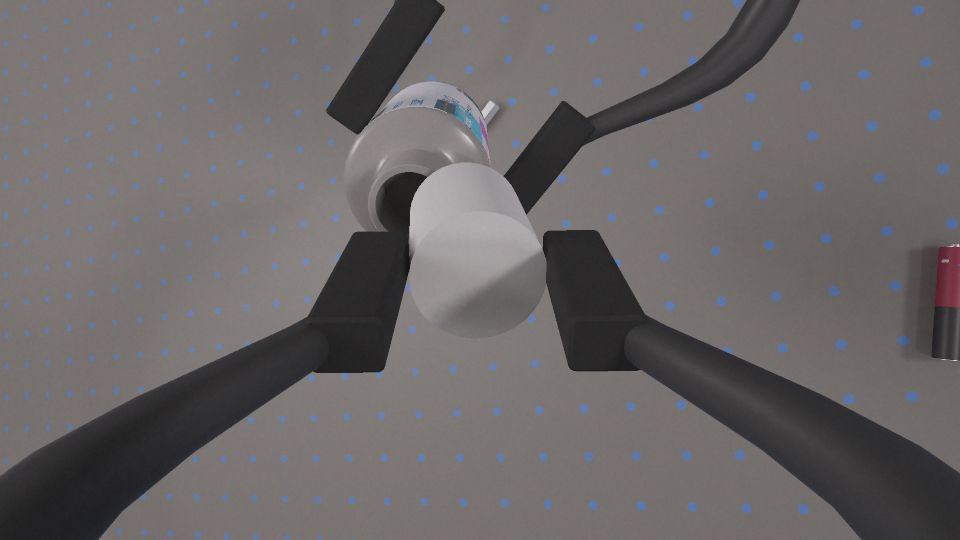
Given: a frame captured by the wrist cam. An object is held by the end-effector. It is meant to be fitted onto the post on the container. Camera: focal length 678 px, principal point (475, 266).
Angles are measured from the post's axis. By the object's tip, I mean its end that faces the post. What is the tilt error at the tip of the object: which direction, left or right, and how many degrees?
Left, 5°
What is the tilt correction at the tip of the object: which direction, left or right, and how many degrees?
Right, 5°
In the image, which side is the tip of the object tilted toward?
Left
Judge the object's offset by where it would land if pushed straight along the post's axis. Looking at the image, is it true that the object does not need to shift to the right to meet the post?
Yes
